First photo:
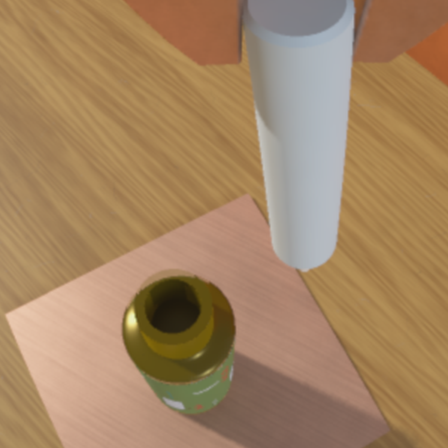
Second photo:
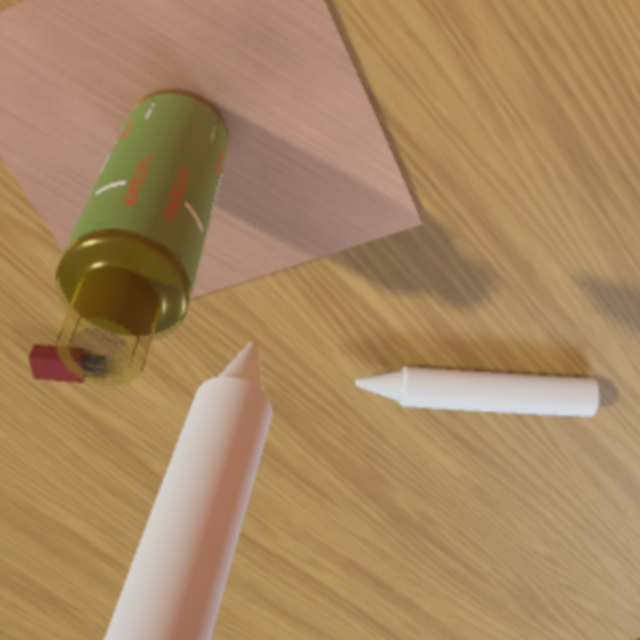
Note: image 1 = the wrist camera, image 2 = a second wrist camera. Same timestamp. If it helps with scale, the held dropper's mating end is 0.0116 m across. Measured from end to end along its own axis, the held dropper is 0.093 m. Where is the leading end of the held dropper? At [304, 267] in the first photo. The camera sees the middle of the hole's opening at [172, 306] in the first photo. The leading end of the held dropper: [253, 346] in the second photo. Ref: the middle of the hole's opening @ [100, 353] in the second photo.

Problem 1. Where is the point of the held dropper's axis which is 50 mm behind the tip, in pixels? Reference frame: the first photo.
[303, 167]

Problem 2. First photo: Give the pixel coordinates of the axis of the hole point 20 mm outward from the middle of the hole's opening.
[166, 281]

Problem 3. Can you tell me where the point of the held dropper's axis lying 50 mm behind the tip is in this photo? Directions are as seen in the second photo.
[190, 538]

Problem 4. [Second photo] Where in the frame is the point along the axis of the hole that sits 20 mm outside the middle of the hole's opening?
[78, 420]

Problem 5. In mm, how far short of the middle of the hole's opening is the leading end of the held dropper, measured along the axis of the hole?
2.6 mm

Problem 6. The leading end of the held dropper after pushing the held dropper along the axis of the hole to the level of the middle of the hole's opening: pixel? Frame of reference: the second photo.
[254, 338]

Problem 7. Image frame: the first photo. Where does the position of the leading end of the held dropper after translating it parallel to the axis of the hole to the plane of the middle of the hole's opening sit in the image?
[302, 271]

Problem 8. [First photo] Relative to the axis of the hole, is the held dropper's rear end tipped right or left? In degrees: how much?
left, 7 degrees

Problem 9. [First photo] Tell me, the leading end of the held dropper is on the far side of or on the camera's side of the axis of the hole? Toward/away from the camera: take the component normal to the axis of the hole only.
far side

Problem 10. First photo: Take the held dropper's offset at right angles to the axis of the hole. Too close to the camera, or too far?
Too far.

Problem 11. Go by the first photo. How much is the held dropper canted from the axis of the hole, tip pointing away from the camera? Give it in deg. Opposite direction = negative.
-2

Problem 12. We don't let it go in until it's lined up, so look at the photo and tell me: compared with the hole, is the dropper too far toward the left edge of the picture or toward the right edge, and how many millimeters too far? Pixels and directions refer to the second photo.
Toward the right edge, 31.0 mm

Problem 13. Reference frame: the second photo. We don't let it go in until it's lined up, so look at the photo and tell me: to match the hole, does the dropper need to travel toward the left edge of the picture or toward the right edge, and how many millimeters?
Toward the left edge, 31.0 mm
